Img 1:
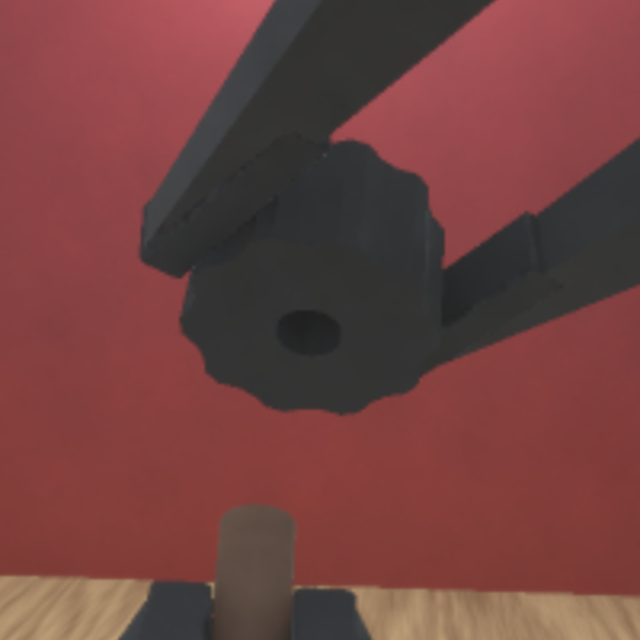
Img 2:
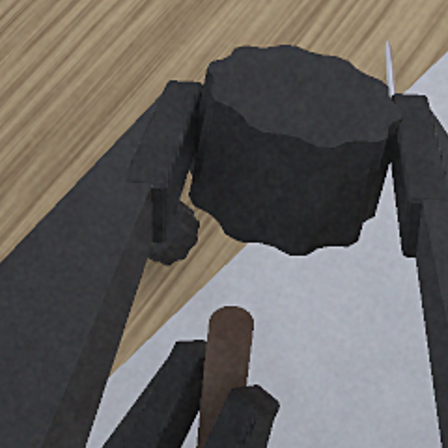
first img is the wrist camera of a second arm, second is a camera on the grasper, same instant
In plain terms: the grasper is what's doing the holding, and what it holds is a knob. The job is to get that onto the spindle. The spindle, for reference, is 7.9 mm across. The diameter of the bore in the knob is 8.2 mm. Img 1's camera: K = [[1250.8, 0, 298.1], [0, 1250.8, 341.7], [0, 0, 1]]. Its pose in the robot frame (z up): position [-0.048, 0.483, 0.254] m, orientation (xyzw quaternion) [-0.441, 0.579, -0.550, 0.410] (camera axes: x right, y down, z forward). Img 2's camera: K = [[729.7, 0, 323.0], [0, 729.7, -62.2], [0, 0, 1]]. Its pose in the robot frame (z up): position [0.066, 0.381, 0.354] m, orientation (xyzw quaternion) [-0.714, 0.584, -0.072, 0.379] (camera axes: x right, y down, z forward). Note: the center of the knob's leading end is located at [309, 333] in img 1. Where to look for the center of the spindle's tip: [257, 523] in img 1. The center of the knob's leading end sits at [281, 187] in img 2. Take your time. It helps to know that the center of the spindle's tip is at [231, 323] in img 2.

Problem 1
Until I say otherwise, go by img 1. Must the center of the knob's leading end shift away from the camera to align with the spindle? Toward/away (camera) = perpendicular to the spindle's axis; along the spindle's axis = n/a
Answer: No

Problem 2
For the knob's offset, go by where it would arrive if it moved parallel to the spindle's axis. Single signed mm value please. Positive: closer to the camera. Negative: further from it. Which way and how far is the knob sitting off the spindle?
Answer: -3.4
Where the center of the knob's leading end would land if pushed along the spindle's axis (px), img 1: [300, 542]
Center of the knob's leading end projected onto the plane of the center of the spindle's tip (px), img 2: [264, 326]
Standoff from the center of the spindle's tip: 28.5 mm

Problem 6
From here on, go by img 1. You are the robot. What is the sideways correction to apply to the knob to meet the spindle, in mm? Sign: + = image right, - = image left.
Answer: -4.6 mm

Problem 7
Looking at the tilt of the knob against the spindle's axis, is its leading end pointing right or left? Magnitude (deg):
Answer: 4.1 degrees left

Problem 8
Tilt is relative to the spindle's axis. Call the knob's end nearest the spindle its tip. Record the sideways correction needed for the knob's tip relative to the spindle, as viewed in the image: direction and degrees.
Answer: Right, 4.1°
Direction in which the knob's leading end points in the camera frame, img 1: [-0.11, 0.74, -0.67]

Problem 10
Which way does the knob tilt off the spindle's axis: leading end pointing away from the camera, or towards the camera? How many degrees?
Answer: 3.9 degrees towards

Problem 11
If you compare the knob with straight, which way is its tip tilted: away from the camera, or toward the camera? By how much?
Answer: Toward the camera, 3.9 degrees
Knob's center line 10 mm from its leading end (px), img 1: [316, 275]
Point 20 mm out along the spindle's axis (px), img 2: [242, 226]
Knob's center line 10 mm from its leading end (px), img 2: [294, 134]
